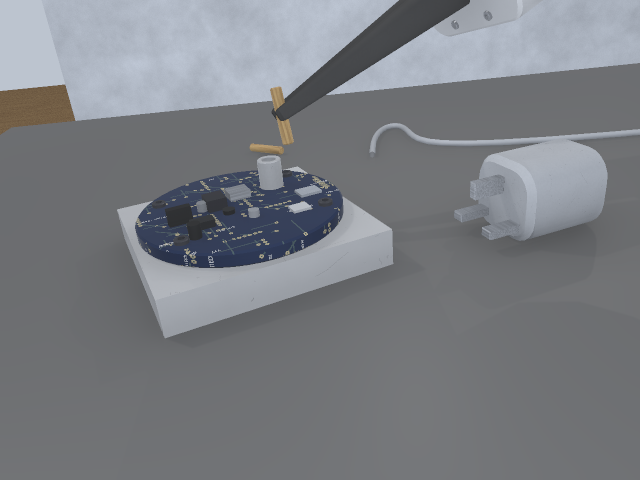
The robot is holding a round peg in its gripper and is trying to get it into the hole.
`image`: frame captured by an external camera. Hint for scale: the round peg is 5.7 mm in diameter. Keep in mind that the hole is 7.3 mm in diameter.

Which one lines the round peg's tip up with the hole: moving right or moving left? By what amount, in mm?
10.8 mm left

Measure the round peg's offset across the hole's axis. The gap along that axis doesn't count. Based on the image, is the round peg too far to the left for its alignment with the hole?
No

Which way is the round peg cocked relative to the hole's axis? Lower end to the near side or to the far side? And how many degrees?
11° to the near side
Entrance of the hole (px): (268, 159)
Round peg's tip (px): (288, 144)
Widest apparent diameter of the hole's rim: 15 px
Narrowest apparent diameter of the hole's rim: 5 px
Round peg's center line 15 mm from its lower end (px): (281, 114)
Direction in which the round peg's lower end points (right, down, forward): [0.21, 0.94, 0.28]
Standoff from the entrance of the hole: 5.8 mm
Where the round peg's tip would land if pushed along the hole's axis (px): (289, 155)
